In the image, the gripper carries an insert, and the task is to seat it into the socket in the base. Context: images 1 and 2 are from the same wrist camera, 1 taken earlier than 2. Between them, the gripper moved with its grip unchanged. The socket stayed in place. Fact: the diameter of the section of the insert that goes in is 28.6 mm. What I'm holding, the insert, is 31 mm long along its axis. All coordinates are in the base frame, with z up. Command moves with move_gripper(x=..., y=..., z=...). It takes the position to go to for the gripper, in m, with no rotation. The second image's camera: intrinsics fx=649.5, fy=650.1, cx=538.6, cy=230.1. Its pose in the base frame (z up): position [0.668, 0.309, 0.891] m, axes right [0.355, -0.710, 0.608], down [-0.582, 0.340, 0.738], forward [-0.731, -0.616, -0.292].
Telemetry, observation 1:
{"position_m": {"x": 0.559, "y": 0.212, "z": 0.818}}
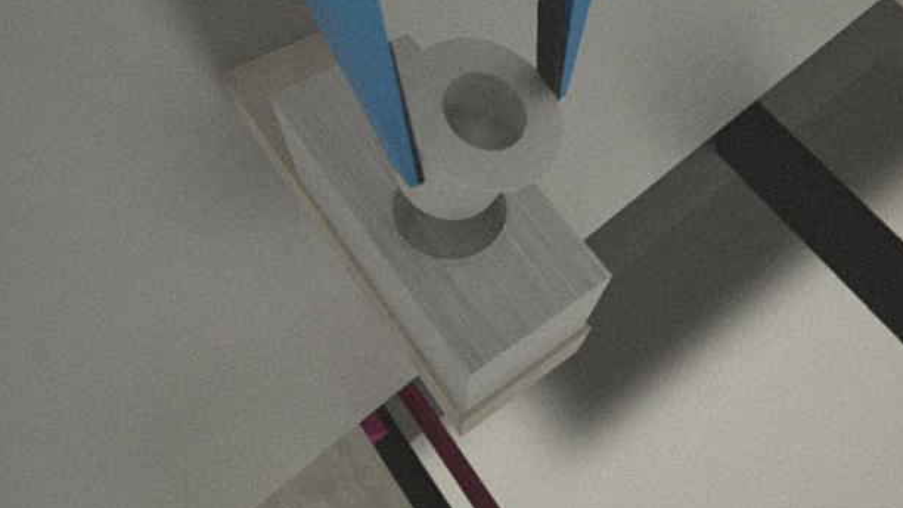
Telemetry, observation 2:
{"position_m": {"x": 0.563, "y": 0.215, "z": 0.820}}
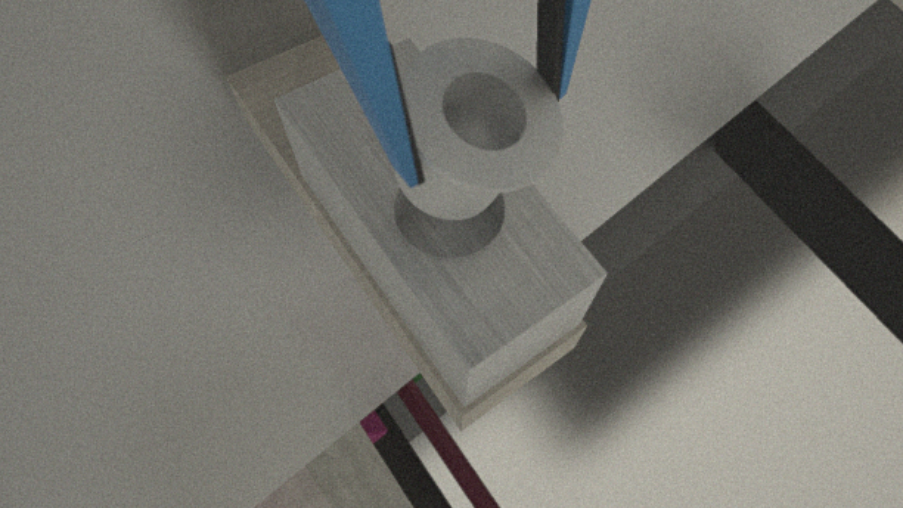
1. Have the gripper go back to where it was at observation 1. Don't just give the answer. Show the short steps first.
Now at {"x": 0.563, "y": 0.215, "z": 0.820}
Move by {"x": -0.004, "y": -0.003, "z": -0.002}
x: 0.563 - 0.004 = 0.559
y: 0.215 - 0.003 = 0.212
z: 0.820 - 0.002 = 0.818
Final answer: move_gripper(x=0.559, y=0.212, z=0.818)
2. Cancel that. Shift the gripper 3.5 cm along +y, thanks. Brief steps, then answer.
Now at {"x": 0.563, "y": 0.215, "z": 0.820}
Move by {"x": 0.000, "y": 0.035, "z": 0.000}
x: 0.563 + 0.000 = 0.563
y: 0.215 + 0.035 = 0.250
z: 0.820 + 0.000 = 0.820
Final answer: move_gripper(x=0.563, y=0.250, z=0.820)
